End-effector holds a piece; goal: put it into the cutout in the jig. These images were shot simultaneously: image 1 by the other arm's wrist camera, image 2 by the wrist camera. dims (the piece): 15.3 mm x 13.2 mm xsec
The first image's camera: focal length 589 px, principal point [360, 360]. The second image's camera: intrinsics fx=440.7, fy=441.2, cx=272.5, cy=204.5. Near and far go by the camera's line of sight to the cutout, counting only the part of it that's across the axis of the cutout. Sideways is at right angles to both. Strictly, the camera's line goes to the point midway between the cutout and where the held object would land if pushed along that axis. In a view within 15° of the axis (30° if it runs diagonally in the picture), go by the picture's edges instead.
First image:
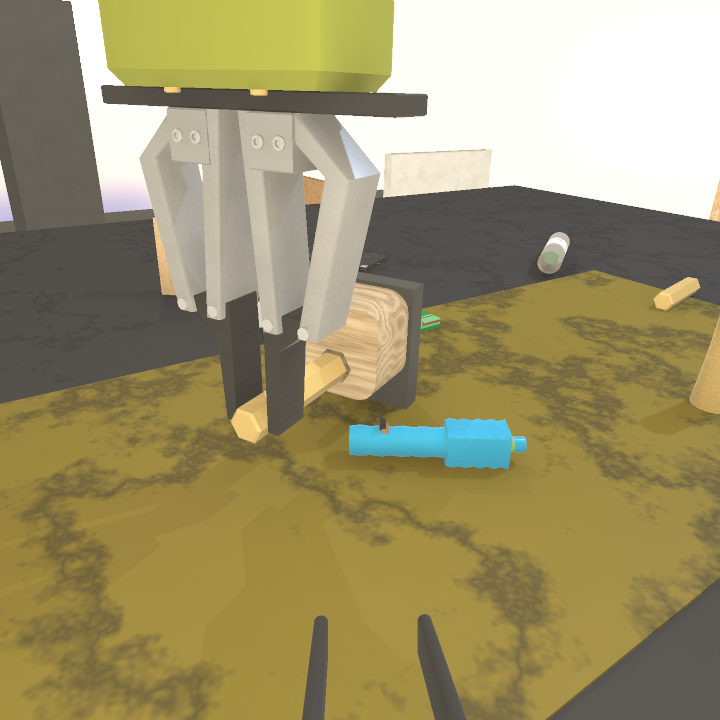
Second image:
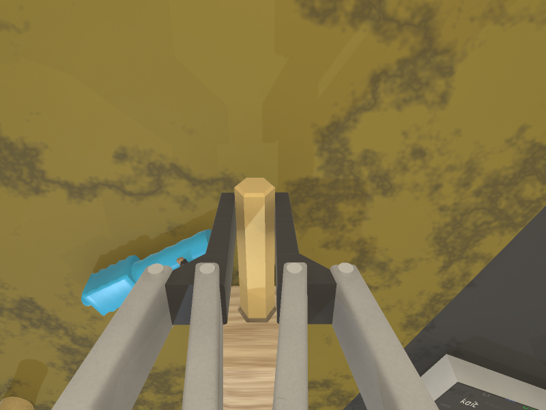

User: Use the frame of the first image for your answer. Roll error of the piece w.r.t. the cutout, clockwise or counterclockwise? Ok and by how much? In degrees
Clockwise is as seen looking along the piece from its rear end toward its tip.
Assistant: 0°

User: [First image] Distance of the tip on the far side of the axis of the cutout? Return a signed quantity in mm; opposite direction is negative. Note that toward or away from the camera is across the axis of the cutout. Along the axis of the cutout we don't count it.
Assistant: 0

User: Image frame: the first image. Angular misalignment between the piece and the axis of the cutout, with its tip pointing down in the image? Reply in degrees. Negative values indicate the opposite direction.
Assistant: 0

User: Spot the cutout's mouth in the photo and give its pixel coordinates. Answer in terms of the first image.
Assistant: [334, 366]

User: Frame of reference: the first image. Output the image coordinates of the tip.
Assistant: [333, 366]

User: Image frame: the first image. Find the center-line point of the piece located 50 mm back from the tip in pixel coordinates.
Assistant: [269, 410]

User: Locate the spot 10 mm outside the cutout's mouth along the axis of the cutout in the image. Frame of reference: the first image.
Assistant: [322, 373]

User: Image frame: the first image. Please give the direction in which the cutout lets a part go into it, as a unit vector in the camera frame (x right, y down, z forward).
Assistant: [0.49, -0.35, 0.79]

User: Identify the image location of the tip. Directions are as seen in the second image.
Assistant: [257, 308]

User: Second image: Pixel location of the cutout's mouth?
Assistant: [257, 308]

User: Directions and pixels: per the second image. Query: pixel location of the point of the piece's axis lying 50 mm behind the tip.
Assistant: [255, 219]

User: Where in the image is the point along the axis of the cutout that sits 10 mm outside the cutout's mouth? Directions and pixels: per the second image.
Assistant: [257, 292]

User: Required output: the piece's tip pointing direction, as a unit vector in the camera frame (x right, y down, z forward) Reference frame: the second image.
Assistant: [0.00, 0.83, 0.56]

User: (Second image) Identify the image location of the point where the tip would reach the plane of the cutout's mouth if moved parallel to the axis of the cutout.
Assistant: [257, 308]

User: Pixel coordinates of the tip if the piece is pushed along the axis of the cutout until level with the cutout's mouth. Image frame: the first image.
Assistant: [334, 366]
